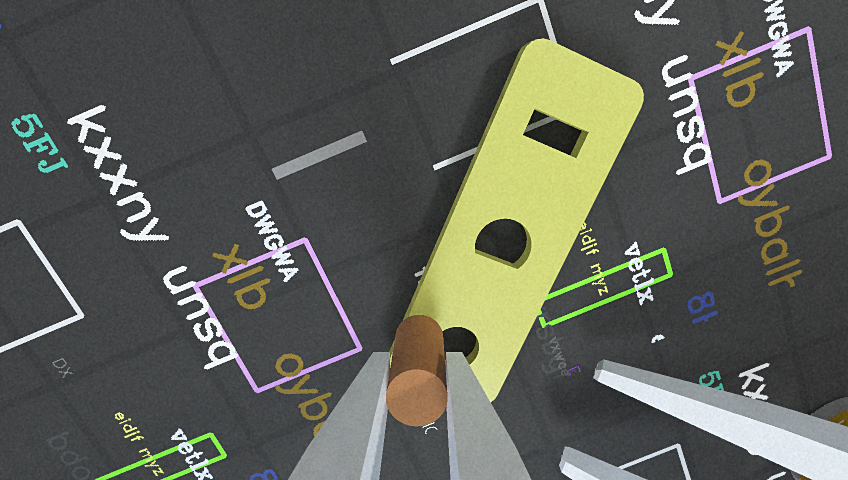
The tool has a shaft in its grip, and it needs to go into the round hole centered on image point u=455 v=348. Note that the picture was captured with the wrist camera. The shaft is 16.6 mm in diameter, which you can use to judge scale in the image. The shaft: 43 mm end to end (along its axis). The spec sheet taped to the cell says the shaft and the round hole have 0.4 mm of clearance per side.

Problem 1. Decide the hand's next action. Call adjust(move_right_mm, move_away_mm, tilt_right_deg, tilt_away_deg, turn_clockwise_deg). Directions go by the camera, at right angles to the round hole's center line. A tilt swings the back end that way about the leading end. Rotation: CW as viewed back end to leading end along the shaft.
adjust(11.9, 10.7, 4, 5, 0)
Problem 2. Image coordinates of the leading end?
(419, 337)
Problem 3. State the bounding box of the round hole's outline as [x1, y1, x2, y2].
[432, 326, 479, 369]
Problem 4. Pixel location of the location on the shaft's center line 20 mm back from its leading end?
(418, 361)
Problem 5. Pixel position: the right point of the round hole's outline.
(478, 343)
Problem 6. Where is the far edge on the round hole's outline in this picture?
(460, 368)
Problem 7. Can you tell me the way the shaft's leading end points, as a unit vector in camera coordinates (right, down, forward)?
[0.00, -0.21, 0.98]
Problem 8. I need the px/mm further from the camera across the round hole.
2.4
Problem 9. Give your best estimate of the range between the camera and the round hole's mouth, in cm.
19.5 cm
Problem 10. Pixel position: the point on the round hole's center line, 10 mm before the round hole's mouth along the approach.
(459, 362)
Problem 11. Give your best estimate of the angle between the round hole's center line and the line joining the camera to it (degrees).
29 degrees
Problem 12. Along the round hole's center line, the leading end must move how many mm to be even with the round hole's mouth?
6.4 mm
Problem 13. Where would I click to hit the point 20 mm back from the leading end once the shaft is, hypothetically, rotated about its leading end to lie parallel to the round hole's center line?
(423, 366)
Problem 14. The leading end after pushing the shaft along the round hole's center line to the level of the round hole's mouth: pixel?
(418, 329)
